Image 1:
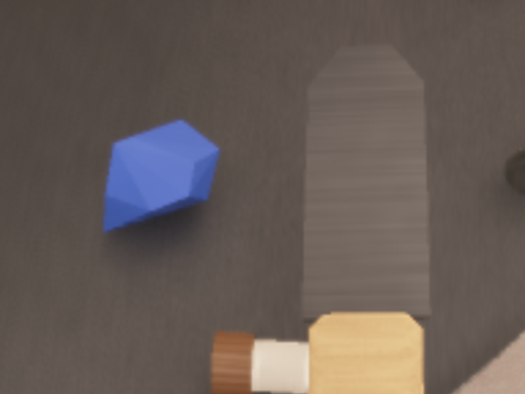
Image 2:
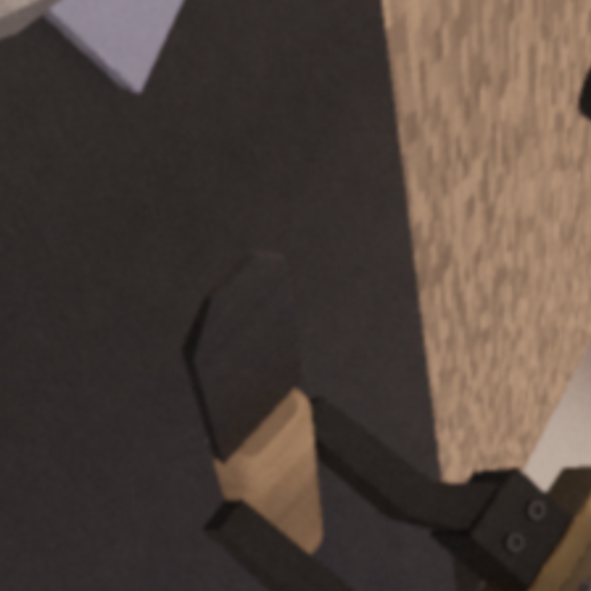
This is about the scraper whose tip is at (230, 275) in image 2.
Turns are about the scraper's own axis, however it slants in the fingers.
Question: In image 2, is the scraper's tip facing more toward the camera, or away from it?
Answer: Toward

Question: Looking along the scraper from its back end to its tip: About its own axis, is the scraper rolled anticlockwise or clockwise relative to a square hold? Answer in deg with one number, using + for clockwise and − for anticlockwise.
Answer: -4.7

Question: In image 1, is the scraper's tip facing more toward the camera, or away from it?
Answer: Away

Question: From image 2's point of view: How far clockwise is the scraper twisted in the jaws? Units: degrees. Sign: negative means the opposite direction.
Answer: 4.7

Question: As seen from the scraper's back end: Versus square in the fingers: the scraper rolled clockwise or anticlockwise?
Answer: Anticlockwise

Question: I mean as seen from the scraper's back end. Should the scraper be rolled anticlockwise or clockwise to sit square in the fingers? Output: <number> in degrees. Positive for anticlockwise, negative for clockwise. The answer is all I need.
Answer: -4.7
